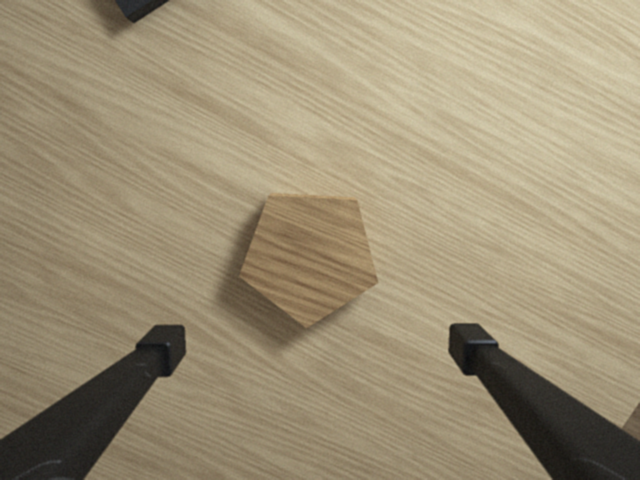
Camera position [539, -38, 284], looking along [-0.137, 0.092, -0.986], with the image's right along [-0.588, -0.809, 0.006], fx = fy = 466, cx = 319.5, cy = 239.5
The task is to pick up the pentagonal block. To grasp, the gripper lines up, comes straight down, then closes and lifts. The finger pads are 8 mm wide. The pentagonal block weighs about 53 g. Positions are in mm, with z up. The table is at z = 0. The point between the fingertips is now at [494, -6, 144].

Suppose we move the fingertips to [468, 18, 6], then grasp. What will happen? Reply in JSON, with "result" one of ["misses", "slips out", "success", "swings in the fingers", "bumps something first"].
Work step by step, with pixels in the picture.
Open fingertips: [243, 310] and [377, 309]
Their height above the table: 6 mm
Way in: clear.
The fingers overlap it by 14 mm from their tips.
They meet a corner or a slope.
That's too steep for friction to hold.
Answer: {"result": "slips out"}

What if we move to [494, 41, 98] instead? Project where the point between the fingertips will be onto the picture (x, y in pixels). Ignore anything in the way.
[227, 361]

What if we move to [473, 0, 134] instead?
[340, 384]

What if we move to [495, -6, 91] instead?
[315, 291]

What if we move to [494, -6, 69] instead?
[317, 280]
